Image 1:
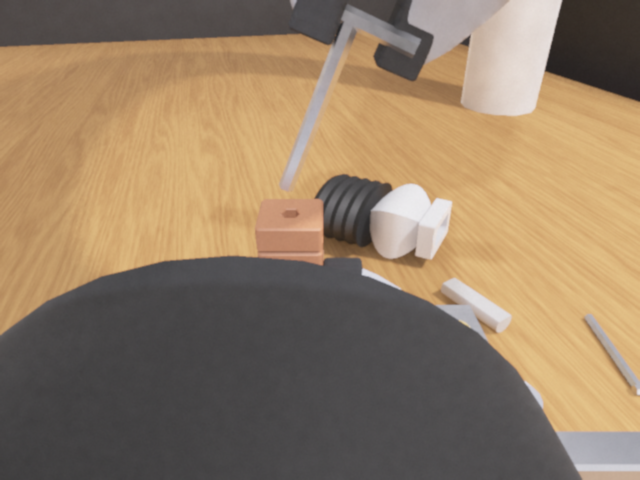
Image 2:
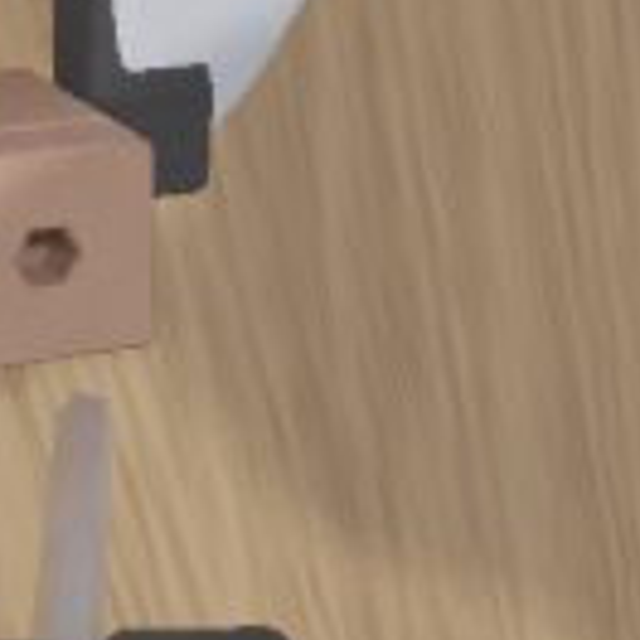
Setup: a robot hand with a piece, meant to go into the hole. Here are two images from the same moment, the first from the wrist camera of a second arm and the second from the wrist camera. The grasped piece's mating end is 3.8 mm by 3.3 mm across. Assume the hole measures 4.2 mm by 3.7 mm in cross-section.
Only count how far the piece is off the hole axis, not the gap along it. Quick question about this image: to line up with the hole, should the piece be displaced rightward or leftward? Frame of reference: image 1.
It should be displaced rightward.
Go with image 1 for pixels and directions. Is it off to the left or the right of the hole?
left
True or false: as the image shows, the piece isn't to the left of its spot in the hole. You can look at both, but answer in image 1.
False
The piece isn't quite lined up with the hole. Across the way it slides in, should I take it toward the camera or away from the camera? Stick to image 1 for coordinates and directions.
toward
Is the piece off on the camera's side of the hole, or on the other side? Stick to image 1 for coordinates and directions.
the other side
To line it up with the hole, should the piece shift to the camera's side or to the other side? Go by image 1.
the camera's side
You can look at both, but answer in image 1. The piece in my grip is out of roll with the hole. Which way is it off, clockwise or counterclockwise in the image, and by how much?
Clockwise, by 13.7°.
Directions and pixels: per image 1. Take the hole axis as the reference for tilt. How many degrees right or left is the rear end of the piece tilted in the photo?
21.8° right.
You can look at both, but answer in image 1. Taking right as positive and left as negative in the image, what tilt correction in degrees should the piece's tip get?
21.8°
